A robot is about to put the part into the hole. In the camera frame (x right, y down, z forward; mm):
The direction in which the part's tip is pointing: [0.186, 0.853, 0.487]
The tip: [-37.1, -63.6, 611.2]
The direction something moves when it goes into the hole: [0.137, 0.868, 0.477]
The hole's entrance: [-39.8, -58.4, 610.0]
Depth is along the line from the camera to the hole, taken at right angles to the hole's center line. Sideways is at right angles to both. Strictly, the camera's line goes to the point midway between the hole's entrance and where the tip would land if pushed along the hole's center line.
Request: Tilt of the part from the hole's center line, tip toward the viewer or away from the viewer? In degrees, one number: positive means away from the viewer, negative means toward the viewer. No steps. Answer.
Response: 1
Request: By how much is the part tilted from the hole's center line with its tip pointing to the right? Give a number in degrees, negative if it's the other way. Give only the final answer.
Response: 3
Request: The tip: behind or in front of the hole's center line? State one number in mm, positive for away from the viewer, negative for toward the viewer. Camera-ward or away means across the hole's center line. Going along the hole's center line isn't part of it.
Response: 3.1
